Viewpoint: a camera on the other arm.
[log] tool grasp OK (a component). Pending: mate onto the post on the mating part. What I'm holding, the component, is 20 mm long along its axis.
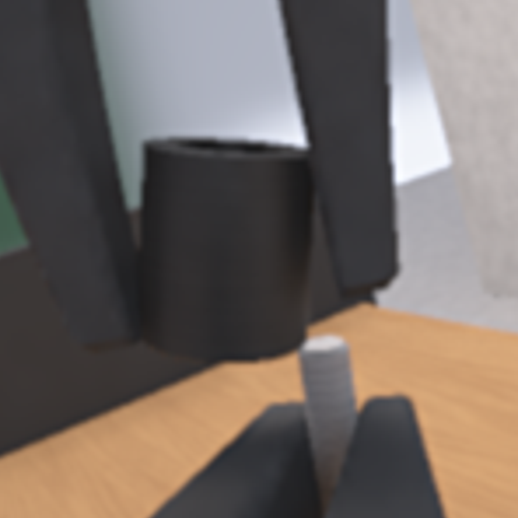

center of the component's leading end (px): [223, 337]
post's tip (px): [322, 343]
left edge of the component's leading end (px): [139, 334]
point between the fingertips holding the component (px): [240, 308]
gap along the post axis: 4 mm
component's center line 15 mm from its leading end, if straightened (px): [202, 197]
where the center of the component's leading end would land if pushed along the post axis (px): [229, 373]
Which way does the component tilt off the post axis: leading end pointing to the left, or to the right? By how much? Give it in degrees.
left, 10 degrees
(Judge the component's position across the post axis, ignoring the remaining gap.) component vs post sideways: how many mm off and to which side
11 mm, left
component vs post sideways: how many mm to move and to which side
11 mm, right
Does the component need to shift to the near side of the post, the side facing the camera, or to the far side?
far
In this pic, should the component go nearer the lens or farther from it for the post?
Farther
